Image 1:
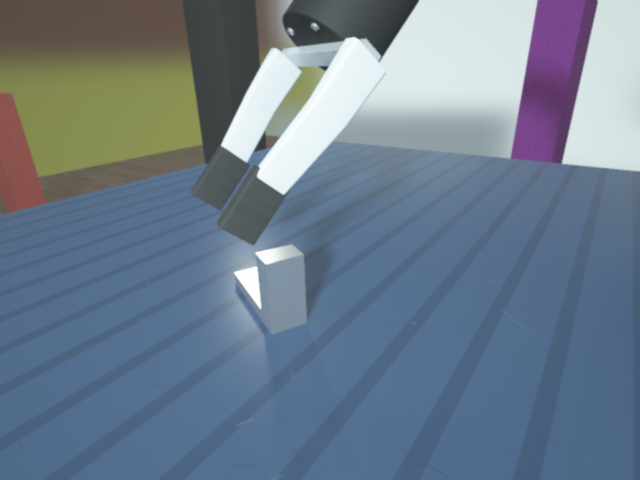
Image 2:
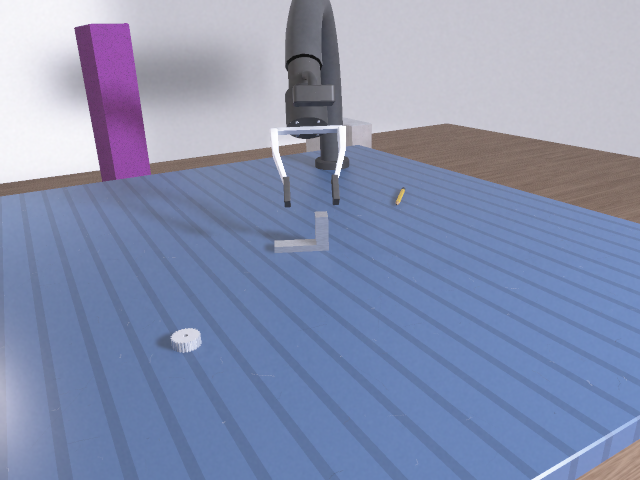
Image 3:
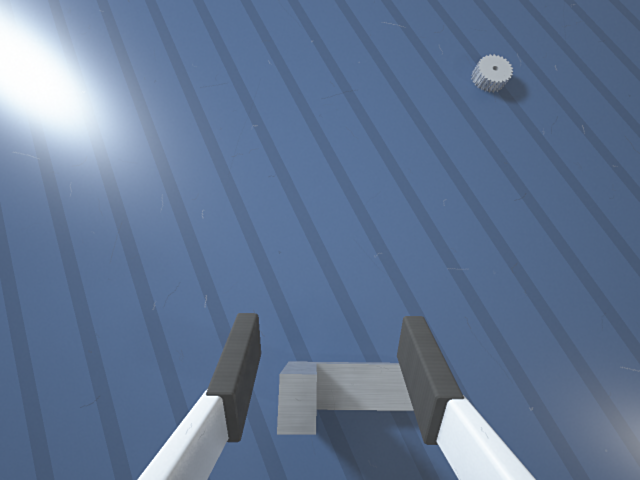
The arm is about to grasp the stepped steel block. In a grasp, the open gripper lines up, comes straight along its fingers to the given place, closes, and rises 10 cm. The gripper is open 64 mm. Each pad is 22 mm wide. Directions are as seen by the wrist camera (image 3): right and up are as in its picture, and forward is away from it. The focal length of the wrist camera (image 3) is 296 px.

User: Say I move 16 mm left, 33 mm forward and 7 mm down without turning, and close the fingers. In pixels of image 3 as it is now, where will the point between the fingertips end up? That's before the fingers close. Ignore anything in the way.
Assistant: (299, 329)

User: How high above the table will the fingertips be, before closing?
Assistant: 53 mm

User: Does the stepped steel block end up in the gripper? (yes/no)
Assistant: no
